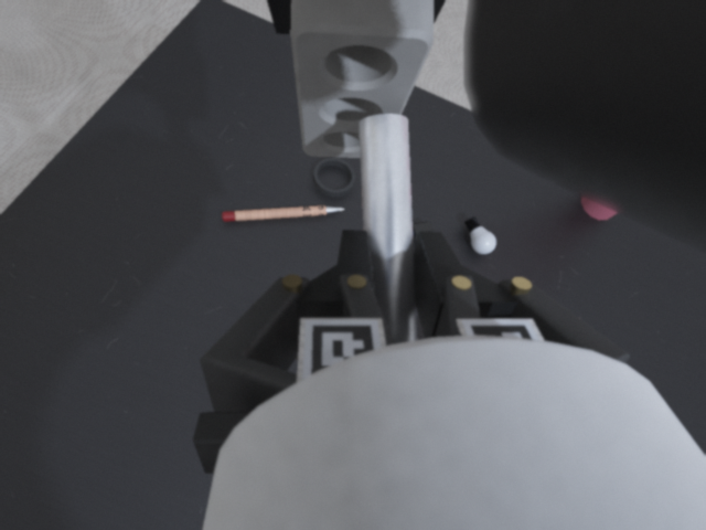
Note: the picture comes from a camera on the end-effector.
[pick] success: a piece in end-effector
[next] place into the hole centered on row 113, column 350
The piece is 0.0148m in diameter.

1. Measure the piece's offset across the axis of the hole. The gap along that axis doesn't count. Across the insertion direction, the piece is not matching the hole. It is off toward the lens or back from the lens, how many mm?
Toward the lens, 1.4 mm.
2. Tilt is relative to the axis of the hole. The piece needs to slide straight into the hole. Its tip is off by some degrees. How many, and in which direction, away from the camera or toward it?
6 degrees, toward the camera.
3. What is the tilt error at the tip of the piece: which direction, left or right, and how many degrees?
Left, 3°
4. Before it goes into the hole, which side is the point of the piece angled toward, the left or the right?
It's angled toward the left.
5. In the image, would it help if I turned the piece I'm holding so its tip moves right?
Yes
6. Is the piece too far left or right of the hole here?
right
